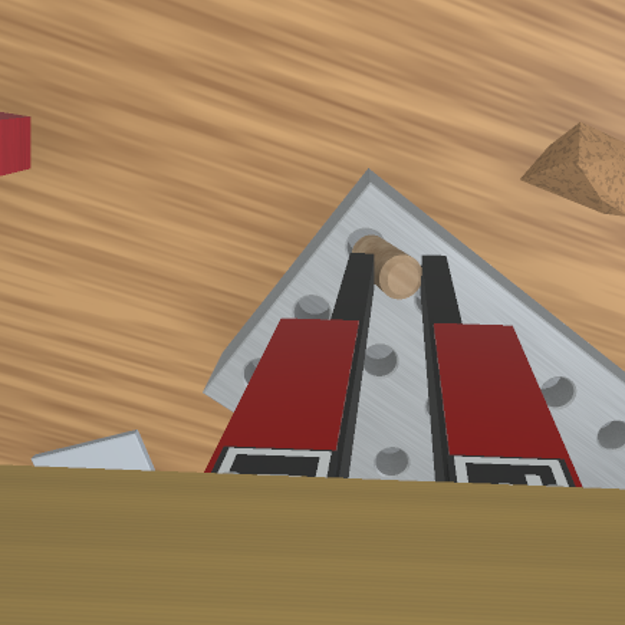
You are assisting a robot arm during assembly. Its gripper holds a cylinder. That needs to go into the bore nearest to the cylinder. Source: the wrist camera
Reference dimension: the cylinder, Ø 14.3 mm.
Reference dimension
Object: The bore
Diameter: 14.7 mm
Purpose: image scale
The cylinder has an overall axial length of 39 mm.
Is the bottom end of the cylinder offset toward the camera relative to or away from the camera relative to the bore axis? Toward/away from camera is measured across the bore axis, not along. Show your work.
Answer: Tip at (369, 252), bore at (365, 247)
Gap along the axis ≈ 16.1 mm
Pushed straight in, it lands at (368, 241)
Its miss has a component of 6.1 px toward the camera
Scale that way ≈ 2.43 px/mm
Offset = 6.1 / 2.43 = 2.5 mm
Answer: Toward
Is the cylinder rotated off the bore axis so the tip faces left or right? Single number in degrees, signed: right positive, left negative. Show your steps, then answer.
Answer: Tip at (369, 252)
30 mm back along its center line: (394, 272)
If it were straight, that would be at (370, 279)
The difference has a component of 24.1 px right
At about 3.12 px/mm, that's 24.1 / 3.12 = 7.7 mm
Its back end leans asin(7.7 / 30) = 15° that way, so its tip points left
Answer: -15
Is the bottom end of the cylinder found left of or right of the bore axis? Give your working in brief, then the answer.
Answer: Tip at (369, 252), bore at (365, 247)
Gap along the axis ≈ 16.1 mm
Pushed straight in, it lands at (368, 241)
Its miss has a component of 3.0 px right
Scale that way ≈ 2.52 px/mm
Offset = 3.0 / 2.52 = 1.2 mm
Answer: Right
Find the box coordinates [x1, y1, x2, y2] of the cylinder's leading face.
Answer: [355, 239, 382, 266]
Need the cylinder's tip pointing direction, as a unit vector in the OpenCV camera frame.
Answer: [-0.29, -0.21, 0.93]
